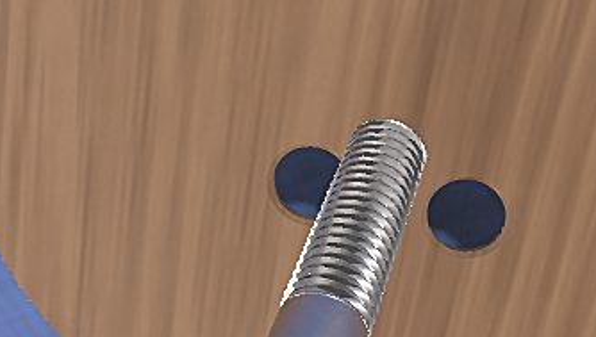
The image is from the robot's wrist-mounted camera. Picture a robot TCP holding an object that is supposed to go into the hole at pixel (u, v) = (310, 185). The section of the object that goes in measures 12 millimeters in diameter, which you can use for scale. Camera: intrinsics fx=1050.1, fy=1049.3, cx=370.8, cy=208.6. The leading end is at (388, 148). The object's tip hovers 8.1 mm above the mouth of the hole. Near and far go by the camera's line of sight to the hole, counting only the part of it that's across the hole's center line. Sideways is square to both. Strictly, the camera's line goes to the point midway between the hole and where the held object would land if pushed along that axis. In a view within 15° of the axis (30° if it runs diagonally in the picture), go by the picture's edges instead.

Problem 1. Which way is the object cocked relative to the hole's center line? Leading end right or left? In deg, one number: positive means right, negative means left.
0
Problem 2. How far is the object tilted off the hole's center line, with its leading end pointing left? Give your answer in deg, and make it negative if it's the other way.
0
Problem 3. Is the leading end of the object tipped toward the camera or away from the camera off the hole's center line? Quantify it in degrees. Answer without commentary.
Toward, 19°
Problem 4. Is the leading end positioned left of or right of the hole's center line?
Right
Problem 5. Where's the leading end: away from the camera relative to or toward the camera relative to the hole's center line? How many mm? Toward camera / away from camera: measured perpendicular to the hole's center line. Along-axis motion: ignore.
Toward, 14 mm
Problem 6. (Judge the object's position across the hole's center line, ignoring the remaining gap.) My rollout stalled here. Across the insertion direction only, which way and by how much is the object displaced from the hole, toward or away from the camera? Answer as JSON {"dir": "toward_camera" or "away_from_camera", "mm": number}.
{"dir": "toward_camera", "mm": 14}
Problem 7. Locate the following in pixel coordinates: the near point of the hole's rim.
(323, 151)
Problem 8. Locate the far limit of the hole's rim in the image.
(298, 218)
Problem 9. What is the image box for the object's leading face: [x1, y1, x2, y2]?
[351, 117, 426, 178]
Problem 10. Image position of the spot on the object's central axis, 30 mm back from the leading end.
(337, 288)
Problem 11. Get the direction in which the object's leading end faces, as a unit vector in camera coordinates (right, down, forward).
[0.23, -0.64, 0.73]
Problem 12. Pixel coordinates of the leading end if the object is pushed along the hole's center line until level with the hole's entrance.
(394, 131)
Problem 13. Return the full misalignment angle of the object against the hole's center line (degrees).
19°
